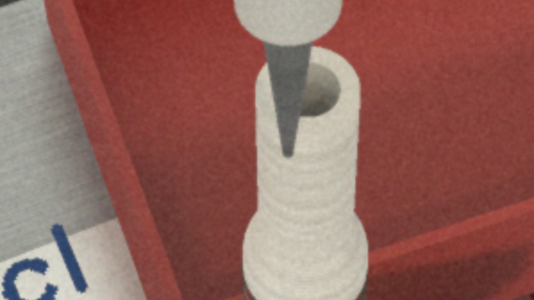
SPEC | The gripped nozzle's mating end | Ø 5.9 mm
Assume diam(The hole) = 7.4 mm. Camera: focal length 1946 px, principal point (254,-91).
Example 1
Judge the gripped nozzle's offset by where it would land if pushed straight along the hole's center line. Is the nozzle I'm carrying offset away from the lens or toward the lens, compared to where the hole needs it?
It's offset toward the lens.
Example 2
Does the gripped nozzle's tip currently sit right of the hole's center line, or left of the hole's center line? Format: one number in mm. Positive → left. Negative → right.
2.1
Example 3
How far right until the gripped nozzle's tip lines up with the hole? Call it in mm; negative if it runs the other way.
2.1
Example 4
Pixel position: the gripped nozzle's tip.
(287,153)
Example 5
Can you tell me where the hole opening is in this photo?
(307,89)
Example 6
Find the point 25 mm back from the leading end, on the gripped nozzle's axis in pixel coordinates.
(288,18)
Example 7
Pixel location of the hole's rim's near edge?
(307,117)
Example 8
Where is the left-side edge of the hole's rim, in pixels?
(275,89)
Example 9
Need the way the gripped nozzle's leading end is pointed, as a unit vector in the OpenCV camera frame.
[0.01, 0.62, 0.78]
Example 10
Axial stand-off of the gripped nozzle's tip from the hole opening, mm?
2.0 mm
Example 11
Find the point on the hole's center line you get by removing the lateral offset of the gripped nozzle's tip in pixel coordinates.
(308,79)
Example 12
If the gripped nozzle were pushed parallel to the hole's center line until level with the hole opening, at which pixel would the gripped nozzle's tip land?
(287,162)
